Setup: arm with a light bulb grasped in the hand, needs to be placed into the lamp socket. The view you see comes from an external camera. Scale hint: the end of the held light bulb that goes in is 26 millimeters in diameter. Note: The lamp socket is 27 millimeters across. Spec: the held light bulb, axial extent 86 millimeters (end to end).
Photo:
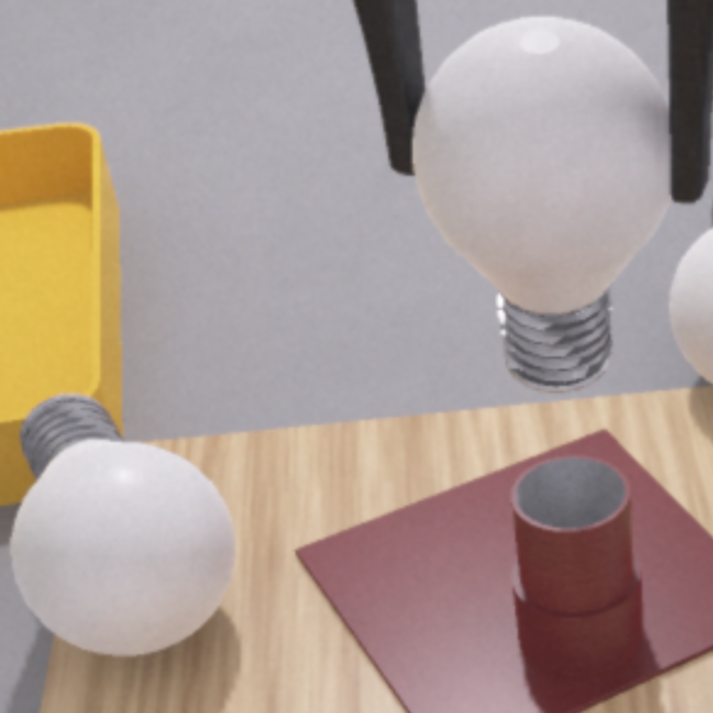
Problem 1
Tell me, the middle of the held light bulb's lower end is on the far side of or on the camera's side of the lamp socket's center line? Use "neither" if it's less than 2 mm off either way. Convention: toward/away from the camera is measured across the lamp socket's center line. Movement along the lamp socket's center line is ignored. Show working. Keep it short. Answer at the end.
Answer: Leading end at [558, 357], lamp socket at [570, 492]
Gap along the axis ≈ 36.9 mm
Pushed straight in, it lands at [567, 478]
Its miss has a component of 14.2 px away from the camera
Scale that way ≈ 2.56 px/mm
Offset = 14.2 / 2.56 = 5.5 mm
=> far side

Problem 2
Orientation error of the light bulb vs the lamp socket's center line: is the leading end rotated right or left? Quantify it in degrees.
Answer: 1 deg left

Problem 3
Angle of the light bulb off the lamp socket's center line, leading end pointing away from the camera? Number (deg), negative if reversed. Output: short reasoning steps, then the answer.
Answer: Leading end at [558, 357]
50 mm back along its center line: [548, 187]
If it were straight, that would be at [543, 167]
The difference has a component of 18.0 px towards the camera
At about 2.33 px/mm, that's 18.0 / 2.33 = 7.7 mm
Its top leans asin(7.7 / 50) = 9° that way, so its leading end points away from the camera
=> 9
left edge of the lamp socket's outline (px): [516, 496]
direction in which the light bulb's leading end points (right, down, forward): [-0.02, 0.64, 0.77]
